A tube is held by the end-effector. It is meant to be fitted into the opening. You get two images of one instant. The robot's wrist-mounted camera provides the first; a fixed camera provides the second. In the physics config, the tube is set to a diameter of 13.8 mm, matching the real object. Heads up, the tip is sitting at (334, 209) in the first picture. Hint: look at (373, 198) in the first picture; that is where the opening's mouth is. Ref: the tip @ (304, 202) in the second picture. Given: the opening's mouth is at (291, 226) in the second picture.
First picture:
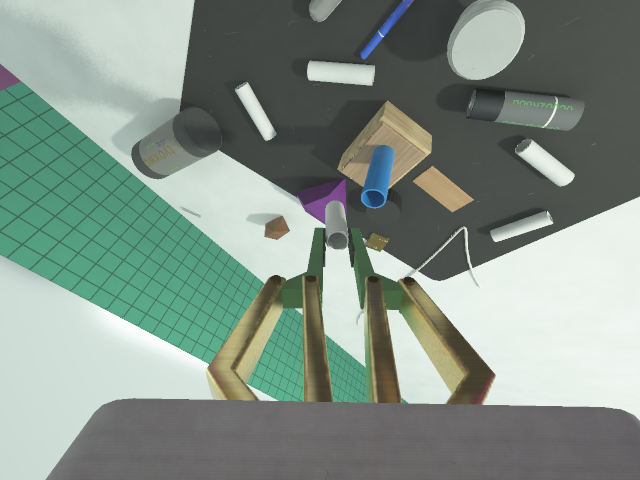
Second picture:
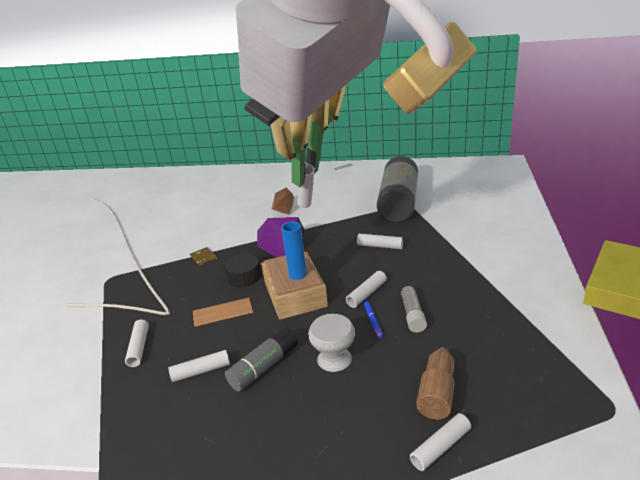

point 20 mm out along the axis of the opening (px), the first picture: (369, 217)
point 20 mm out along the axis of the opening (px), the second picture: (288, 208)
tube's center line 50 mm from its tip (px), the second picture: (307, 170)
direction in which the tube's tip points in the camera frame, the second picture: [-0.07, 0.53, 0.85]
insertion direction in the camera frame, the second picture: [0.09, 0.85, 0.52]
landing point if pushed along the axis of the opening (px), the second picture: (305, 214)
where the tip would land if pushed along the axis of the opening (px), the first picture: (338, 197)
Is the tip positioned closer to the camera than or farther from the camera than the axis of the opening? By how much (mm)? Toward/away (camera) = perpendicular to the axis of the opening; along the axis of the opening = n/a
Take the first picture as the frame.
farther, 7.7 mm
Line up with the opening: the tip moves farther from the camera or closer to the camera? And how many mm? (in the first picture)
closer, 7.7 mm
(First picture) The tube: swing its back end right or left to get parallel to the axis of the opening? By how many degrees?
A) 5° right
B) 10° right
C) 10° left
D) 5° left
C
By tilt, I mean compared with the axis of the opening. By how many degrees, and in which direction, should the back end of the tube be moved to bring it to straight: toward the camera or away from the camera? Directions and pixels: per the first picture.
26°, away from the camera
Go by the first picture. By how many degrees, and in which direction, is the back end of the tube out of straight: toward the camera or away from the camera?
26°, toward the camera
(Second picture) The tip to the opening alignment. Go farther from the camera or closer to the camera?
closer
